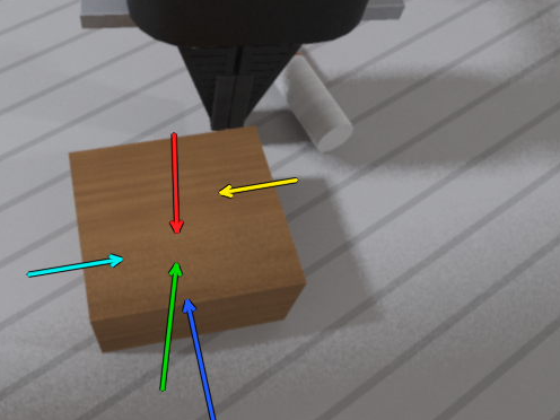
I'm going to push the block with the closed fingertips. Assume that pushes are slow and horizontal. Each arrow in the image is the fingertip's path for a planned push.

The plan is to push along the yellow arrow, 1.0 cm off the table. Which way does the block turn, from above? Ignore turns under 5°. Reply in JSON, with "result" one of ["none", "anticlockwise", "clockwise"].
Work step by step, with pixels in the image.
The push goes from [296, 180] to [221, 192].
In the image, it goes mostly left.
The center of mass is at [179, 238]. Projected to the push's height, it's at [178, 247].
The push's line passes above the center of mass.
Pushing left, above the center of mass, turns it counterclockwise.
Answer: {"result": "anticlockwise"}
